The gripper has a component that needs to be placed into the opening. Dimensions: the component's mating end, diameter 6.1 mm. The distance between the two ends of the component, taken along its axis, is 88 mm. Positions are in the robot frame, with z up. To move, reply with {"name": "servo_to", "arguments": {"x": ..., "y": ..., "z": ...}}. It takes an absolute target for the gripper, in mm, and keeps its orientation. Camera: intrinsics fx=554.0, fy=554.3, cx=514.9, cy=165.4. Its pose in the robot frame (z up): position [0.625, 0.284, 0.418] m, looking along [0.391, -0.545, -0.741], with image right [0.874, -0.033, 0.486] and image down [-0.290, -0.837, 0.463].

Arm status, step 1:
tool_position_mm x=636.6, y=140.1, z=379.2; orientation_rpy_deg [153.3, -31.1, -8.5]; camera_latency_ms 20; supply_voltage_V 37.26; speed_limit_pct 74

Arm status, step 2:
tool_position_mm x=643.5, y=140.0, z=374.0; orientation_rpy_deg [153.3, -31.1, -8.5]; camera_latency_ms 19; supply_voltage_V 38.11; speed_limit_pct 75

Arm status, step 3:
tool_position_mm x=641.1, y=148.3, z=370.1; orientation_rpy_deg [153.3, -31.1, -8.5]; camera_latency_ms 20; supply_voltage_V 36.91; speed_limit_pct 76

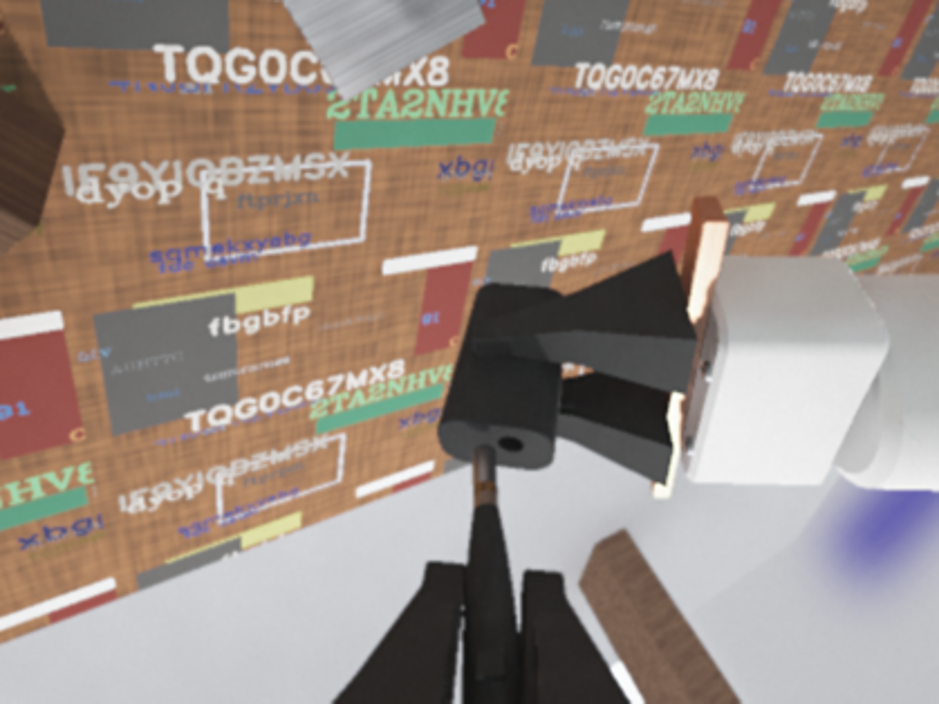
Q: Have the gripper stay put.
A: {"name": "servo_to", "arguments": {"x": 641.1, "y": 148.3, "z": 370.1}}
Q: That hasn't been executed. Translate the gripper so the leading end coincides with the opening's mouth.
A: {"name": "servo_to", "arguments": {"x": 648.4, "y": 146.7, "z": 370.9}}
